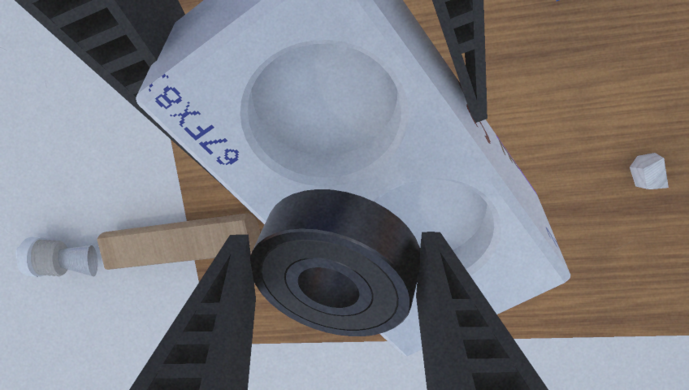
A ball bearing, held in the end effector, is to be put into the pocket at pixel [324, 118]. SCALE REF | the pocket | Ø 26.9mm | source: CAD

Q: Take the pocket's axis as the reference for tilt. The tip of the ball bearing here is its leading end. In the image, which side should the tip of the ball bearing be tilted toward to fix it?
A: Left

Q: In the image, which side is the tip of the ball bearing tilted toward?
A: Right

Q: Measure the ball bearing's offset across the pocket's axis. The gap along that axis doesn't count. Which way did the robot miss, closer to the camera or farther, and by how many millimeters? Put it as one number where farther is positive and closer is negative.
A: +14 mm

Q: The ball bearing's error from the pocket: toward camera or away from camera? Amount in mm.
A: Away from camera, 14 mm.

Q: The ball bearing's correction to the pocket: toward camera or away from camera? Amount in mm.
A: Toward camera, 14 mm.

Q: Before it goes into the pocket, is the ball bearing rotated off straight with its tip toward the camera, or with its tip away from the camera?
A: It's rotated with its tip toward the camera.

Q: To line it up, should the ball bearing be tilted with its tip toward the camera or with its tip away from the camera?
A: Tilt it 9° with its tip away from the camera.

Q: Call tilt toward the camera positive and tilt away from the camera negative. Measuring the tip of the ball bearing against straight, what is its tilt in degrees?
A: +9°

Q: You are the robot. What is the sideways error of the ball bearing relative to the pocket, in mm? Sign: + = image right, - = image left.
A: +3 mm
